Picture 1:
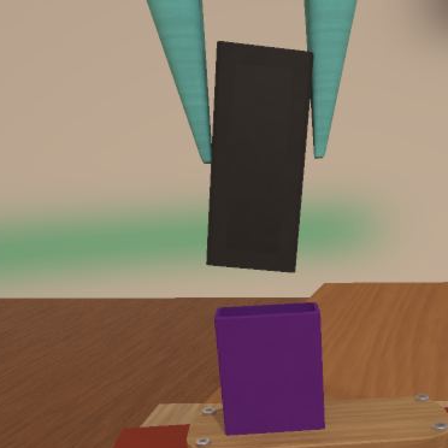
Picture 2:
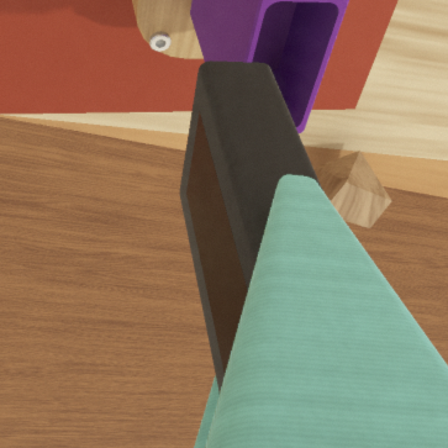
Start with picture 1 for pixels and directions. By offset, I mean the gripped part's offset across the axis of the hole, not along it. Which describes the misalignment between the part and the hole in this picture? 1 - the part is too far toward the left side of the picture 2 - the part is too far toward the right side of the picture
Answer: 1
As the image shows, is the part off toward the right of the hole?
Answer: No
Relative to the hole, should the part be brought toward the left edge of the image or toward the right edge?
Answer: It should be brought toward the right edge.
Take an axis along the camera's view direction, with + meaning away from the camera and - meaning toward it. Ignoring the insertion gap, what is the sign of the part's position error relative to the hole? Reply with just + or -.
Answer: +
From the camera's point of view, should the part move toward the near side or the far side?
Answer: Toward the near side.
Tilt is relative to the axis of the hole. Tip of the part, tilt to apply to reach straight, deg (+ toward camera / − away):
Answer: -3°
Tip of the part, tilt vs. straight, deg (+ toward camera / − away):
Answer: 3°
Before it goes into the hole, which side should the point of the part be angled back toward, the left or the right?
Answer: It should be angled back toward the right.
